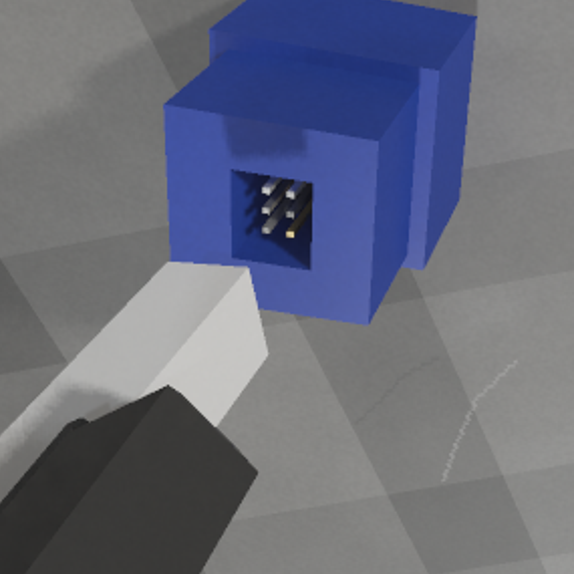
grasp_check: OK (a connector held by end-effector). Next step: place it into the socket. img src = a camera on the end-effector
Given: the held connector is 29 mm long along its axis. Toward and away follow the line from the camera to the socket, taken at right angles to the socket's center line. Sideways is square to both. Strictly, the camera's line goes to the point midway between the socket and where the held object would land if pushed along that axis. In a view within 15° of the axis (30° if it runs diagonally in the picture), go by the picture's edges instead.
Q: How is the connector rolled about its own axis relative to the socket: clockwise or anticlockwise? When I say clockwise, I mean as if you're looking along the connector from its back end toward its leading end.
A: Anticlockwise
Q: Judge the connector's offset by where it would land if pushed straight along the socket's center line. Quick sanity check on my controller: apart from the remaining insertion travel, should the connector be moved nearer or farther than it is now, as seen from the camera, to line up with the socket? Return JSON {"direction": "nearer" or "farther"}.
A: {"direction": "nearer"}
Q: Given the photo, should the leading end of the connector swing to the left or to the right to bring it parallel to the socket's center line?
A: Left
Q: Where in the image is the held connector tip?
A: (221, 306)
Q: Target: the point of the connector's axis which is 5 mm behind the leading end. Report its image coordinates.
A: (189, 344)
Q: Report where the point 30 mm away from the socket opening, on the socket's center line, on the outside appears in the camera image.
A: (89, 451)
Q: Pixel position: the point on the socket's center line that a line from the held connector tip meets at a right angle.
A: (220, 286)
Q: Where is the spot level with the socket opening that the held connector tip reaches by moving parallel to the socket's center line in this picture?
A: (271, 240)
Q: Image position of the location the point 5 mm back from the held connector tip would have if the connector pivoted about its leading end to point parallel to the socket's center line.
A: (193, 343)
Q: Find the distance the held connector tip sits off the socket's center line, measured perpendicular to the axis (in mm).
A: 2 mm
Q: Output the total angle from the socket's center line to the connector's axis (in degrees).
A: 4.0 deg
